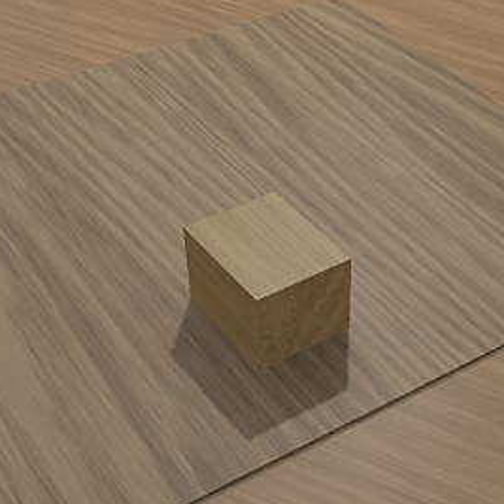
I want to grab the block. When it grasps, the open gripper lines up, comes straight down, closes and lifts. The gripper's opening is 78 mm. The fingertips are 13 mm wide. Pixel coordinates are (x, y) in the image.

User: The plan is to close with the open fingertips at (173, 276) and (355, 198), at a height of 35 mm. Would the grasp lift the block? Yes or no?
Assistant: No
